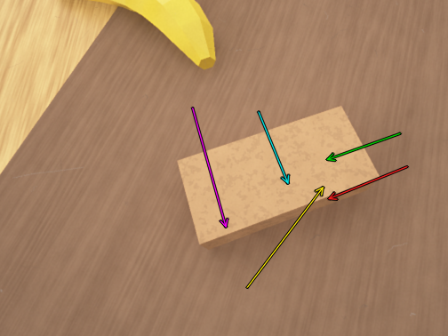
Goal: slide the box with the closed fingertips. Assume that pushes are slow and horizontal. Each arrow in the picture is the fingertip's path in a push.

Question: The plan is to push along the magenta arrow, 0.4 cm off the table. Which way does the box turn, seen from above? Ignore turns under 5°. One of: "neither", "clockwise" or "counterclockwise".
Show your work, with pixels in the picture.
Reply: The push goes from (192, 107) to (225, 226).
In the picture, it goes mostly down.
The center of mass is at (276, 176).
The push's line passes left of the center of mass.
Pushing down, left of the center of mass, turns it counterclockwise.
Answer: counterclockwise
